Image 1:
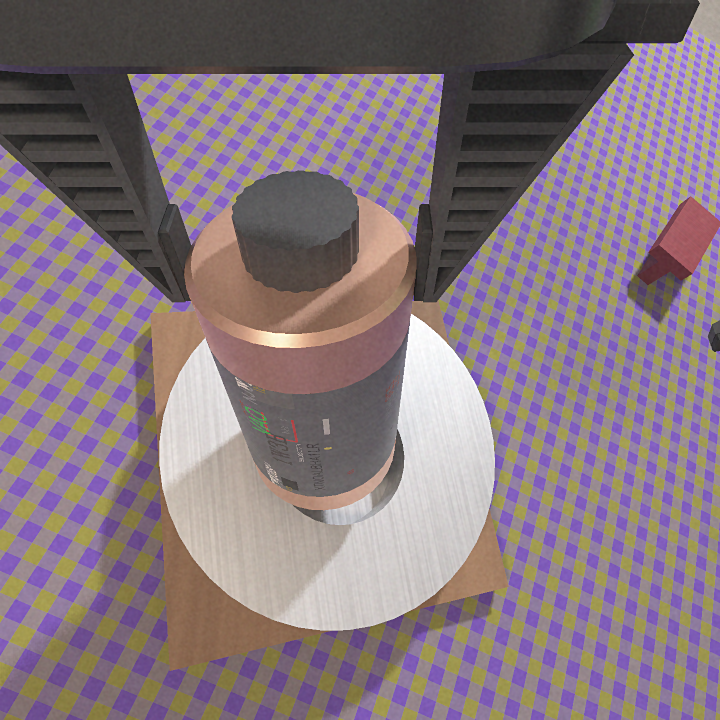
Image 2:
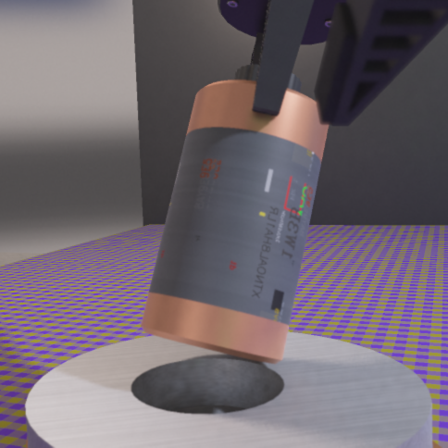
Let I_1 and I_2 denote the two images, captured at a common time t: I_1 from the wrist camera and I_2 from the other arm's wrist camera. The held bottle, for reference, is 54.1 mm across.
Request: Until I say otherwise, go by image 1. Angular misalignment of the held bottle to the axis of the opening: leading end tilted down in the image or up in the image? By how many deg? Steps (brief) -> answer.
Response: Leading end at (324, 443)
50 mm back along its center line: (315, 368)
If it were straight, that would be at (357, 410)
The difference has a component of 42.5 px up in the image
At about 3.16 px/mm, that's 42.5 / 3.16 = 13.4 mm
Its tail end leans asin(13.4 / 50) = 16° that way, so its leading end points down in the image
=> down, 16°
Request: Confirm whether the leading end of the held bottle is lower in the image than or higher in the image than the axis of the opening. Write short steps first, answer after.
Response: Leading end at (324, 443), opening at (340, 453)
Gap along the axis ≈ 10.3 mm
Pushed straight in, it lands at (319, 448)
Its miss has a component of 4.3 px up in the image
Scale that way ≈ 2.46 px/mm
Offset = 4.3 / 2.46 = 1.7 mm
=> higher
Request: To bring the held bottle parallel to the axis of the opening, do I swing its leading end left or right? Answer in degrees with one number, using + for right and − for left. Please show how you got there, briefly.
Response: Leading end at (324, 443)
50 mm back along its center line: (315, 368)
If it were straight, that would be at (357, 410)
The difference has a component of 40.6 px left
At about 3.24 px/mm, that's 40.6 / 3.24 = 12.5 mm
Its tail end leans asin(12.5 / 50) = 14° that way, so its leading end points right
=> -14
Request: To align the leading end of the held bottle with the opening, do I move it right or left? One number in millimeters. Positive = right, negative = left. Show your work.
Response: Leading end at (324, 443), opening at (340, 453)
Gap along the axis ≈ 10.3 mm
Pushed straight in, it lands at (319, 448)
Its miss has a component of 20.9 px left
Scale that way ≈ 2.41 px/mm
Offset = 20.9 / 2.41 = 8.7 mm
=> 8.7
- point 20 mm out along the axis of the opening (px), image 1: (352, 444)
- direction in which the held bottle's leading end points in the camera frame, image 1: [0.00, 0.59, 0.81]
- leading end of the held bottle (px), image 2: (209, 347)
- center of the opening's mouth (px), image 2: (207, 383)
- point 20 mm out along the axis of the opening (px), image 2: (204, 328)
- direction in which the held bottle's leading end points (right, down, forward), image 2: [-0.23, 0.96, -0.18]
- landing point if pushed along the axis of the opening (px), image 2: (210, 374)
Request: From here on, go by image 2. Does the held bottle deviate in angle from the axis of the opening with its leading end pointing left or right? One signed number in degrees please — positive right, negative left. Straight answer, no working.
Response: -15
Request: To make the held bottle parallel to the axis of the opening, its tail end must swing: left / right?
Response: left
